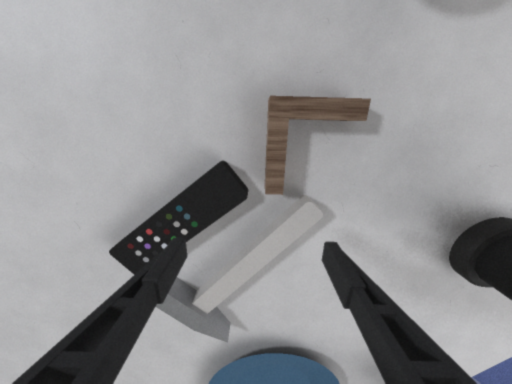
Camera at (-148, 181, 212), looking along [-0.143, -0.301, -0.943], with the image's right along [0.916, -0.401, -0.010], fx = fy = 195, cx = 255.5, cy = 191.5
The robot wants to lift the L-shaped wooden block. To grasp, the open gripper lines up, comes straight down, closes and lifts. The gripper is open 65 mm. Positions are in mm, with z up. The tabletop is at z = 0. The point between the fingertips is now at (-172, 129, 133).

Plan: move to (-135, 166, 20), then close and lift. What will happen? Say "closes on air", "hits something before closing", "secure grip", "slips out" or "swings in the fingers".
secure grip

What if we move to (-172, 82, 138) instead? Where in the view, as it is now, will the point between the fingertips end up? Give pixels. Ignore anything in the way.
(290, 325)

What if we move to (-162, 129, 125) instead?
(271, 233)

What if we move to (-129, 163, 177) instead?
(393, 173)

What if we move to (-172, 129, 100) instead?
(255, 217)

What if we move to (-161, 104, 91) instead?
(283, 235)

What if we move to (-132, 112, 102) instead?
(325, 220)

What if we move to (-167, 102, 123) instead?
(282, 273)
